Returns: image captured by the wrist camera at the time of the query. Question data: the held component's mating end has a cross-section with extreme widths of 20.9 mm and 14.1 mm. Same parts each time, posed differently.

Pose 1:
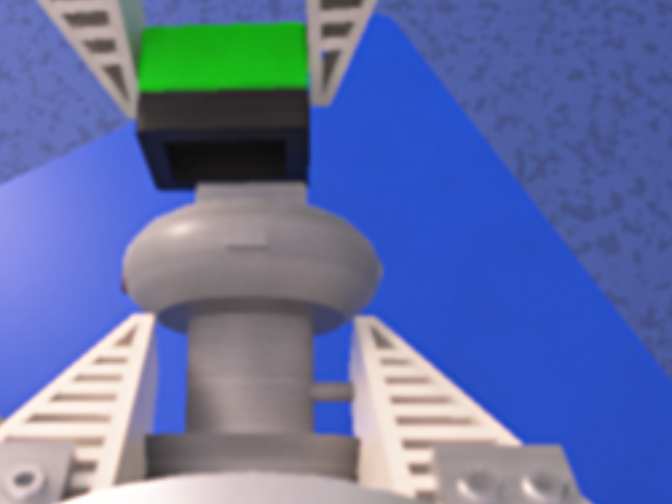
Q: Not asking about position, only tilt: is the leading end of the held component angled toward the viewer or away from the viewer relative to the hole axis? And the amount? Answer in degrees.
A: toward, 1.9 degrees
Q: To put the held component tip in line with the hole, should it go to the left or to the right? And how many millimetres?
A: left, 5 mm
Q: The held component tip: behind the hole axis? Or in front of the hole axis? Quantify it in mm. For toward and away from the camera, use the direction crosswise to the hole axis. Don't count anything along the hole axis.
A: 0 mm
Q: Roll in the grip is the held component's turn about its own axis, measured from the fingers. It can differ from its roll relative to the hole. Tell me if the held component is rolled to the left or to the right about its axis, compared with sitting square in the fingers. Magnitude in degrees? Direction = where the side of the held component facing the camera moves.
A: left, 1.7 degrees
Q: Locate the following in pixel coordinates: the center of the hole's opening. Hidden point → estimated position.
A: [227, 161]

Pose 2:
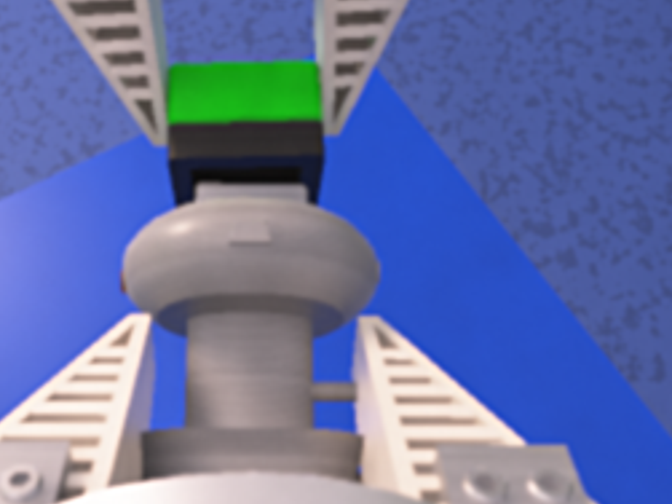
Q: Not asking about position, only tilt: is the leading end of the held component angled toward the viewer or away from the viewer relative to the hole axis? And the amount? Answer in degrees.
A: toward, 0.7 degrees
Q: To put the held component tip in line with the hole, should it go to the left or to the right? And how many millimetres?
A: left, 1 mm
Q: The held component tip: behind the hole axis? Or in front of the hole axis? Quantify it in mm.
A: in front, 15 mm
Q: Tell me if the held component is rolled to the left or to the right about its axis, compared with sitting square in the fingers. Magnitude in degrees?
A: 0.0 degrees
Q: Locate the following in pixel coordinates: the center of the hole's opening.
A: [246, 186]

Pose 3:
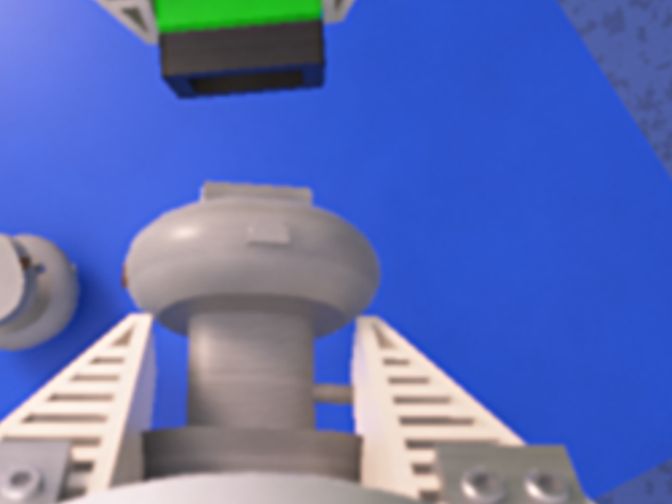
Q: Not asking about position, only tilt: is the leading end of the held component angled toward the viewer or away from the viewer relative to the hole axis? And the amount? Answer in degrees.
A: away, 22.3 degrees
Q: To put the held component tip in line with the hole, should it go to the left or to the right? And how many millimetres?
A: 0 mm
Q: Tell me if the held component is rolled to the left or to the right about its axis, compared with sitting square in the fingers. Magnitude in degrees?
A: right, 7.1 degrees
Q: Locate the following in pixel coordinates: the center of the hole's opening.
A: [247, 82]

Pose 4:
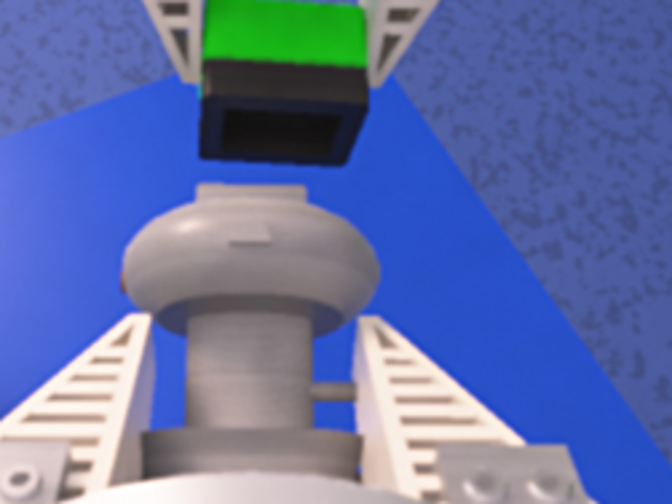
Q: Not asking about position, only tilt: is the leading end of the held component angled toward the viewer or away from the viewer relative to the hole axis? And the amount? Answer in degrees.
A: 0.0 degrees
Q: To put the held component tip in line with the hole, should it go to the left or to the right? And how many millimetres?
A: right, 6 mm
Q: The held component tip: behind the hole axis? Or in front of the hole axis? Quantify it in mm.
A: in front, 1 mm
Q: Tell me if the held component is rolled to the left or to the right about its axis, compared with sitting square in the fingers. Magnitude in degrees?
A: 0.0 degrees
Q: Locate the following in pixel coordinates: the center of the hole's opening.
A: [279, 133]

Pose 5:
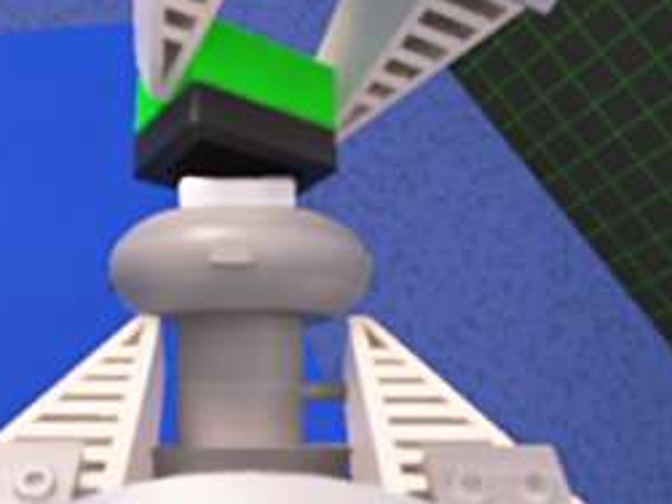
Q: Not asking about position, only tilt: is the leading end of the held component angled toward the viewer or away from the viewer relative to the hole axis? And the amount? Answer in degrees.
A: toward, 10.7 degrees
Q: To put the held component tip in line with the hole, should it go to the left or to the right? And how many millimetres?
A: left, 1 mm
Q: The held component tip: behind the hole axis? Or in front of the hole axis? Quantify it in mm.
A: in front, 2 mm
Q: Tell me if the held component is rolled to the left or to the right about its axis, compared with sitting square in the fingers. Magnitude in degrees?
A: left, 3.0 degrees
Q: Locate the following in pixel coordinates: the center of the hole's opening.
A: [233, 173]
